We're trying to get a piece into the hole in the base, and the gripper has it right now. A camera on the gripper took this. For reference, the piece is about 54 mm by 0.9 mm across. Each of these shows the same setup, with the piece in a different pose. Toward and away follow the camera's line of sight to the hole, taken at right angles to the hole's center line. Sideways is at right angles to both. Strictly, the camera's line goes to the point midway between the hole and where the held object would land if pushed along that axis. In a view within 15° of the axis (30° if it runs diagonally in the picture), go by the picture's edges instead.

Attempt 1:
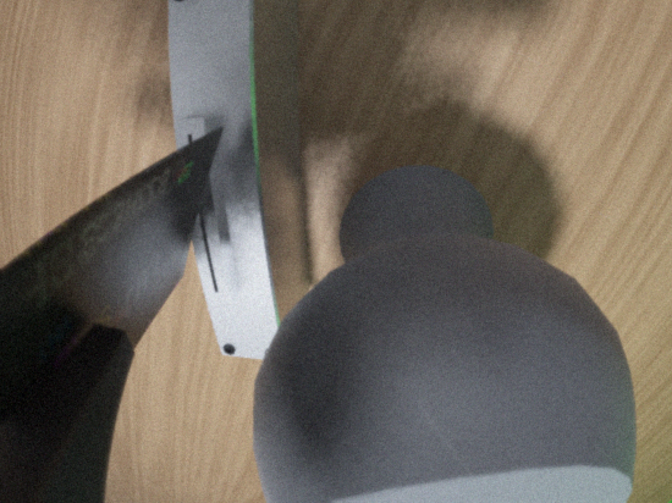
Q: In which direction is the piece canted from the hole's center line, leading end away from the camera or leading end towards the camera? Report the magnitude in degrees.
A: 3° away
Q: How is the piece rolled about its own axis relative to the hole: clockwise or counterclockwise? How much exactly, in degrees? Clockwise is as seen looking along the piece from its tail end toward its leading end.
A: 25° clockwise
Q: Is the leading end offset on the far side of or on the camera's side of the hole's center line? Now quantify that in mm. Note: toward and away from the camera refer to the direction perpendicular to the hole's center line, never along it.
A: 2.8 mm to the camera's side
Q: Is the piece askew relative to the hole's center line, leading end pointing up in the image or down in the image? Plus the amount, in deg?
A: 2° up
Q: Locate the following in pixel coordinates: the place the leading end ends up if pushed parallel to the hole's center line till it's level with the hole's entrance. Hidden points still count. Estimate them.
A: [199, 206]
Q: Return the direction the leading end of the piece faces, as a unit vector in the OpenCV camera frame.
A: [-0.07, -0.38, 0.92]

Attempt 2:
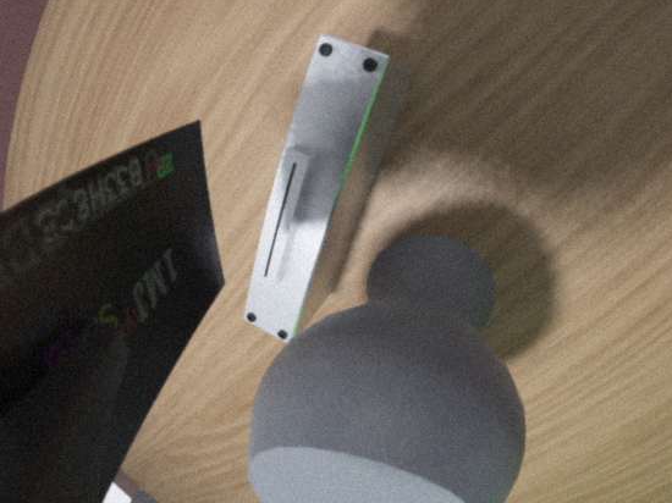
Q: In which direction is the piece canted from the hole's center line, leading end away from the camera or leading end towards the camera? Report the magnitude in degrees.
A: 10° away
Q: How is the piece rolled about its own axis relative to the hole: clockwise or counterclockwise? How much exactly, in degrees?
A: 19° counterclockwise
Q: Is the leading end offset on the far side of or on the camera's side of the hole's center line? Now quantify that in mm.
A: 9.1 mm to the camera's side
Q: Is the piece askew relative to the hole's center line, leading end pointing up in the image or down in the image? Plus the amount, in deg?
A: 11° up
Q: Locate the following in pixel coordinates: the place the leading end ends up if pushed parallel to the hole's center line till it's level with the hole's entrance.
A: [274, 178]
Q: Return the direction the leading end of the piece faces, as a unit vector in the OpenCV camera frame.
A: [-0.01, -0.38, 0.93]

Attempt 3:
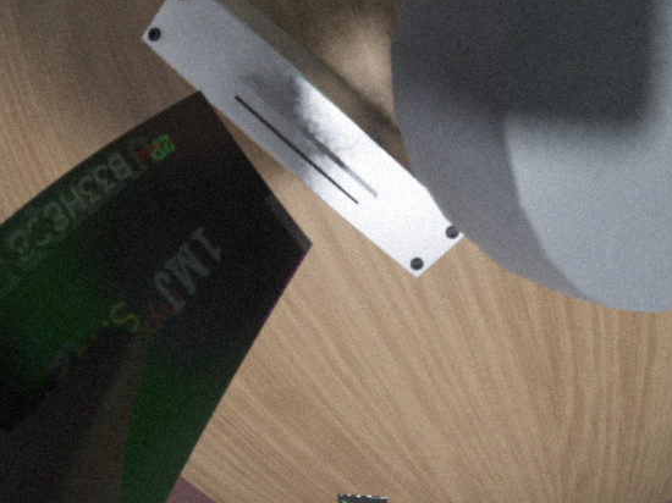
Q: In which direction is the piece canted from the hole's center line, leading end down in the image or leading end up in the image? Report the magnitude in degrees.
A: 12° up
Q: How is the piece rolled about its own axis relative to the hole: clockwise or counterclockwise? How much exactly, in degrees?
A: 16° clockwise
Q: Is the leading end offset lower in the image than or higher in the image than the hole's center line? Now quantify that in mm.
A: 0.2 mm lower
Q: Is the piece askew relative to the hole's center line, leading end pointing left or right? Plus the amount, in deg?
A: 14° right
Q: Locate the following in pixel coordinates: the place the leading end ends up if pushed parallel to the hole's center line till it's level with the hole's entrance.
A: [277, 151]
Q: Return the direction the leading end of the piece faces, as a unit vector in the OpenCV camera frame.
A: [0.24, -0.55, 0.80]

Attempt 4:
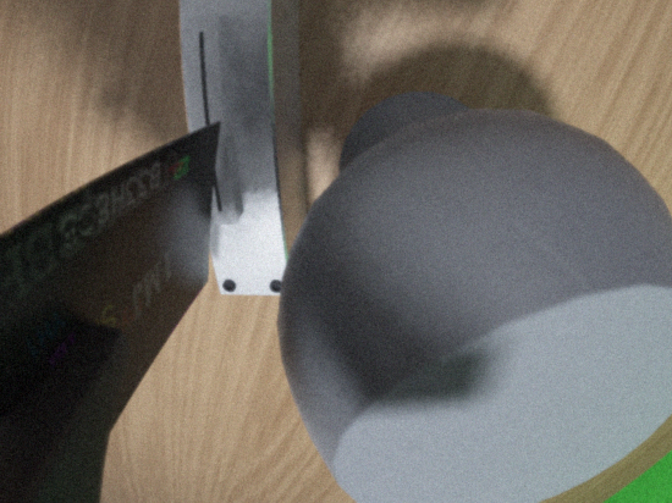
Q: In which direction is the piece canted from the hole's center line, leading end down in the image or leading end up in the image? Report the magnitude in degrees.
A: 3° down
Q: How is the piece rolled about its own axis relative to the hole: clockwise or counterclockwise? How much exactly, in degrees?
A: 14° clockwise
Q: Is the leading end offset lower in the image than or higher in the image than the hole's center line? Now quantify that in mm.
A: 24.4 mm lower
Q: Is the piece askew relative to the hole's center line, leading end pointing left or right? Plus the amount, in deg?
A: 5° right
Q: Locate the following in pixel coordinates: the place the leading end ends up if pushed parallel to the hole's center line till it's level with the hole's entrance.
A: [213, 203]
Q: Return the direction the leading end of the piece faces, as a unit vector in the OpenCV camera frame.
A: [-0.01, -0.38, 0.93]

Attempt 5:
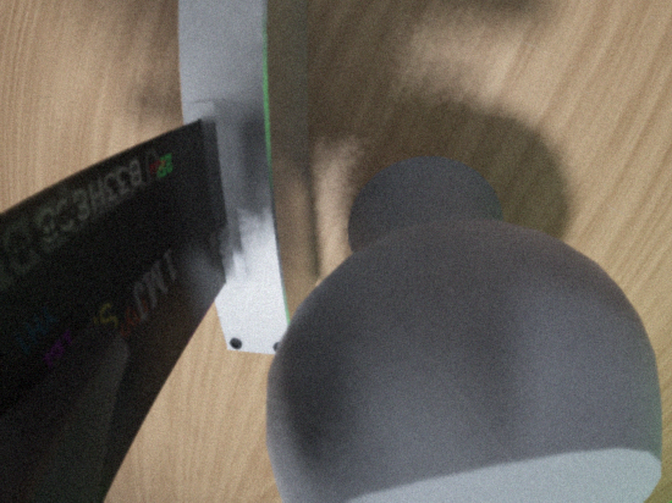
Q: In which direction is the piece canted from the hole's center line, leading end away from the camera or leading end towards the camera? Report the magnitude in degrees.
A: 0°
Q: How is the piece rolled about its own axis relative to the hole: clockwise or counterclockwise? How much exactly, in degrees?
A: 0°
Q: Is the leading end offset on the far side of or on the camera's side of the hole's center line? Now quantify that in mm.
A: 0.0 mm
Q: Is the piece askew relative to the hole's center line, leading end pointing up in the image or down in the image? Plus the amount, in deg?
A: 0°
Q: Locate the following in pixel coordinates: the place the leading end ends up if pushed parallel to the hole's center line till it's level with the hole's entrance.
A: [210, 207]
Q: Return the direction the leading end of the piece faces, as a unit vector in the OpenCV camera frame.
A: [-0.01, -0.38, 0.93]

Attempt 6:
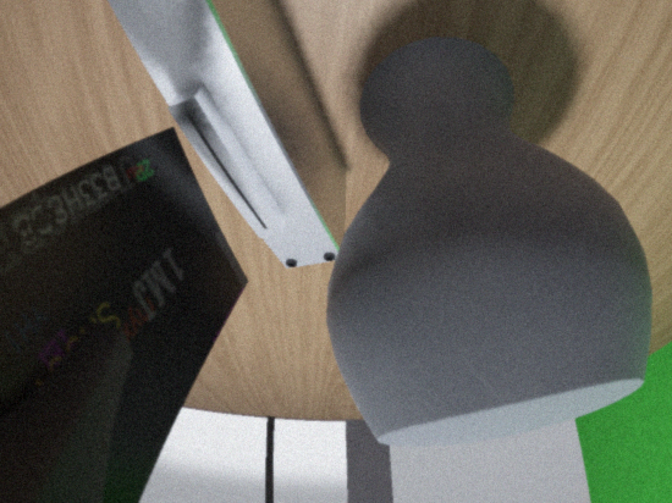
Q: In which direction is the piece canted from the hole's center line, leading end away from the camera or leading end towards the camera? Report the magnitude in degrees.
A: 22° away
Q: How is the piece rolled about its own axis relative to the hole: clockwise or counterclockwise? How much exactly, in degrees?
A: 5° counterclockwise
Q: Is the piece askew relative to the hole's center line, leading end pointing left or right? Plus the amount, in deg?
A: 16° right
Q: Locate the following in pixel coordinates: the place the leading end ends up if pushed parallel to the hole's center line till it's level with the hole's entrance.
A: [219, 176]
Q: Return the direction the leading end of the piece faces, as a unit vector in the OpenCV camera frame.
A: [-0.01, -0.38, 0.93]

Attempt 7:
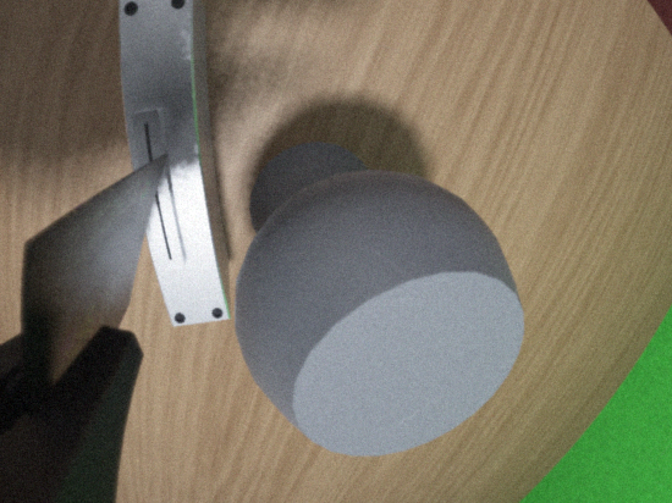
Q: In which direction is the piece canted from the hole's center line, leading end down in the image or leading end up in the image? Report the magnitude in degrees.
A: 7° down
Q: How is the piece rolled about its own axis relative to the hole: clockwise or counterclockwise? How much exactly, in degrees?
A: 27° clockwise
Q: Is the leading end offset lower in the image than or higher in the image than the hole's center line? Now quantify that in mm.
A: 4.3 mm lower
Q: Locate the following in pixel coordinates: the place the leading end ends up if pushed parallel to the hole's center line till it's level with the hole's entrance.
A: [156, 206]
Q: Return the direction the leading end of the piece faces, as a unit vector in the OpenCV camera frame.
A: [-0.38, -0.24, 0.89]

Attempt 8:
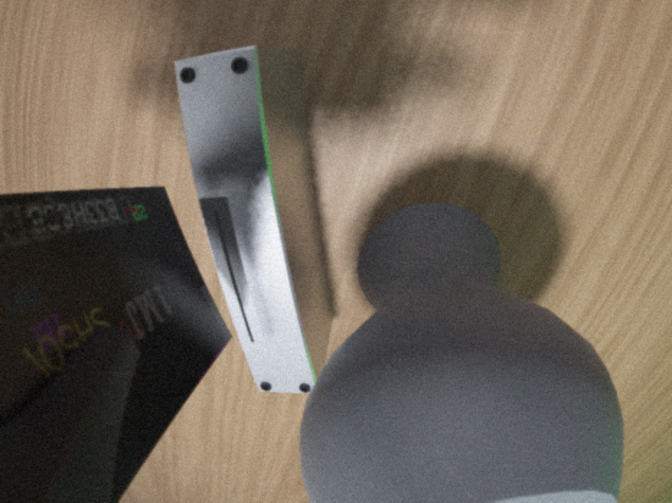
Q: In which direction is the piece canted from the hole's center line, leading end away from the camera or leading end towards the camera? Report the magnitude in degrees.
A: 17° away
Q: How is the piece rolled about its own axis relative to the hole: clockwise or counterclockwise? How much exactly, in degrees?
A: 18° counterclockwise
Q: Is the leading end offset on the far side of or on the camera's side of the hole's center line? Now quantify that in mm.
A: 3.2 mm to the camera's side
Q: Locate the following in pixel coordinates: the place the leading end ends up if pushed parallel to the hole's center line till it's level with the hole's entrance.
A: [205, 251]
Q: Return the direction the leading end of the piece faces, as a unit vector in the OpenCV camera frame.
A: [-0.10, -0.07, 0.99]
